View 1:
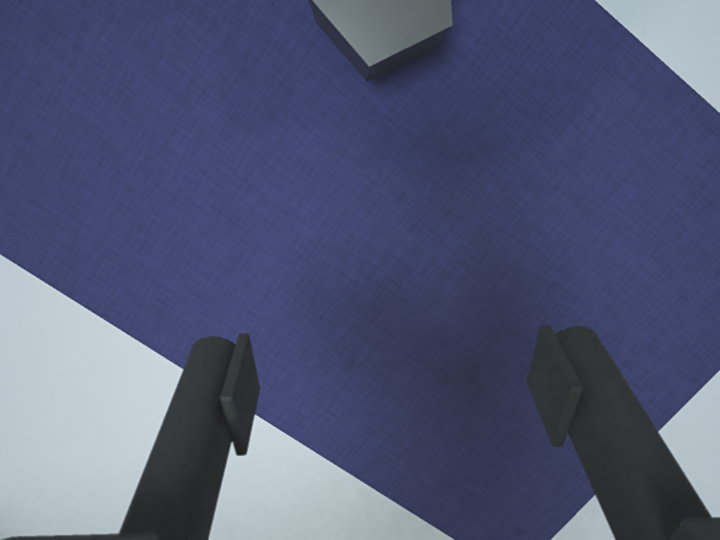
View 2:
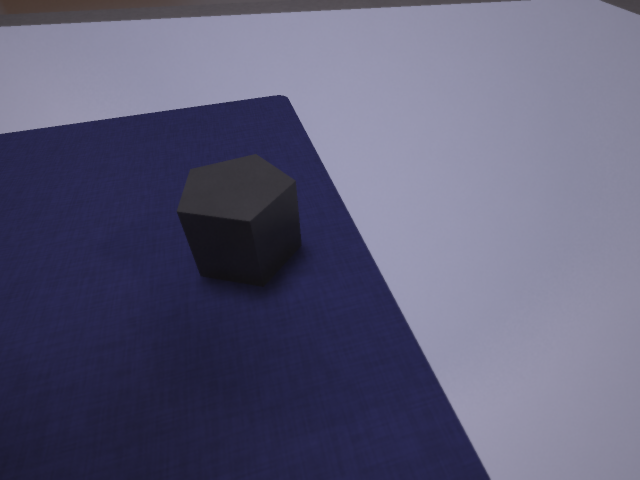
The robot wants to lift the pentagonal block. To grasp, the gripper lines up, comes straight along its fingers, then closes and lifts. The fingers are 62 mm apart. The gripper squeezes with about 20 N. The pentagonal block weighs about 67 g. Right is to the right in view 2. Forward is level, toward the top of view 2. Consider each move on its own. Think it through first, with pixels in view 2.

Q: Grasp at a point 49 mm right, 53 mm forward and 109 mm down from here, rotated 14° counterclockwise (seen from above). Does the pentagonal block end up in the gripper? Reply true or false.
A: Open fingertips: (144, 242) and (259, 278)
Their height above the table: 19 mm
Way in: clear.
The fingers overlap it by 11 mm from their tips.
They meet a corner or a slope.
That's too steep for friction to hold.
Answer: false

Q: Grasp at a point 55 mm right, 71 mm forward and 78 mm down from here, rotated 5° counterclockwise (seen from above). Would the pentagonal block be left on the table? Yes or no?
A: Open fingertips: (154, 160) and (263, 200)
Their height above the table: 49 mm
Way in: clear.
Between the pads: nothing. They close 6 mm short of it.
Answer: Yes

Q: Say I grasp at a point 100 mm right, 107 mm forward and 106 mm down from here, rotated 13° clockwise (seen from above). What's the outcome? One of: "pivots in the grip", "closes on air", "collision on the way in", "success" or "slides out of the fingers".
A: Open fingertips: (282, 158) and (355, 207)
Their height above the table: 22 mm
Way in: clear.
Between the pads: nothing. They close 7 mm to the side of it.
Answer: closes on air

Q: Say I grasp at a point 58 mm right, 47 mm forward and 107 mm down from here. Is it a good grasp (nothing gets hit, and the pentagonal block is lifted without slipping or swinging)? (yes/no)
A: Open fingertips: (170, 237) and (269, 298)
Their height above the table: 21 mm
Way in: clear.
The fingers overlap it by 17 mm from their tips.
They meet a corner or a slope.
That's too steep for friction to hold.
Answer: no
